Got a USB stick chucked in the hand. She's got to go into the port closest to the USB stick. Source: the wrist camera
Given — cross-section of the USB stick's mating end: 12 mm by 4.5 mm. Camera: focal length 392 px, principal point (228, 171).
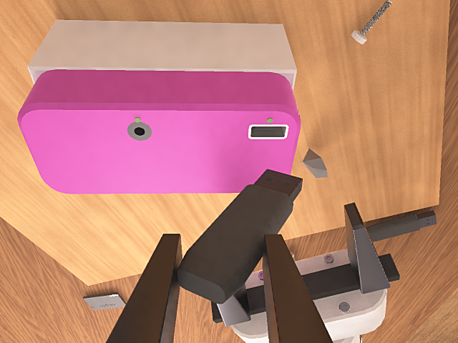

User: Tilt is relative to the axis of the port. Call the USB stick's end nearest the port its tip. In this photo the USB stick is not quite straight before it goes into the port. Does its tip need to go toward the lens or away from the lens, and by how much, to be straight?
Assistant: Toward the lens, 21°
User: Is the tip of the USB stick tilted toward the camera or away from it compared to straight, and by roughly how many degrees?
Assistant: Away from the camera, 21°
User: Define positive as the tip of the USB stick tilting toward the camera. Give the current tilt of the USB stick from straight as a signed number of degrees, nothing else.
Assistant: -21
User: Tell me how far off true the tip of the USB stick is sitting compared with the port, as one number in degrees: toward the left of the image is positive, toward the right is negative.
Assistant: -27°
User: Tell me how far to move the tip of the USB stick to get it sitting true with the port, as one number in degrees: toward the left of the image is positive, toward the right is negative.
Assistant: 27°
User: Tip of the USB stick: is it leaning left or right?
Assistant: Right.
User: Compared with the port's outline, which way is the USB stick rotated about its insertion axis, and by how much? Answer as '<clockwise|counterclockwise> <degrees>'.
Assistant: counterclockwise 5
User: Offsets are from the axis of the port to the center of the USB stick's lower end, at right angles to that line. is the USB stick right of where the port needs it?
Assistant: yes
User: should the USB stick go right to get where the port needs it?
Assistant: no
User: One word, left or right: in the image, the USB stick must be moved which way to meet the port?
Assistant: left
